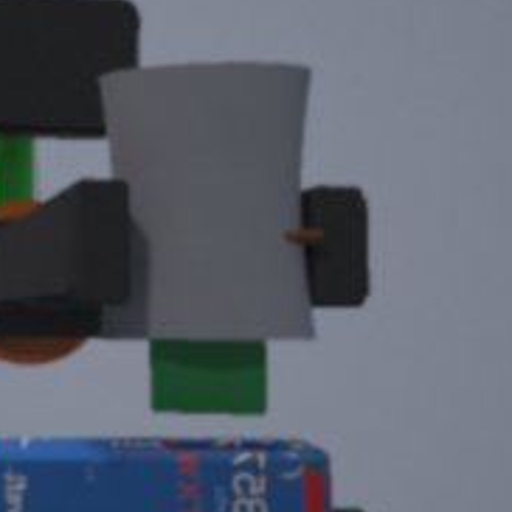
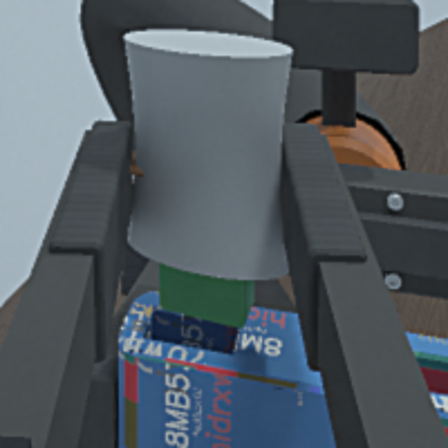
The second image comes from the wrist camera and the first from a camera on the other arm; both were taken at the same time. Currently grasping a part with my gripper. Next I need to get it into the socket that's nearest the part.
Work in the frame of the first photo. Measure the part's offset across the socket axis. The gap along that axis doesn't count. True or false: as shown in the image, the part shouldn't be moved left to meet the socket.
True
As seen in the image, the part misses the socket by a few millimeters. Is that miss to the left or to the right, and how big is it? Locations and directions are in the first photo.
To the left, 3 mm
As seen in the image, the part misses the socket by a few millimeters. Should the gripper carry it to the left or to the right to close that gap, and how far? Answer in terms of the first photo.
To the right, 3 mm
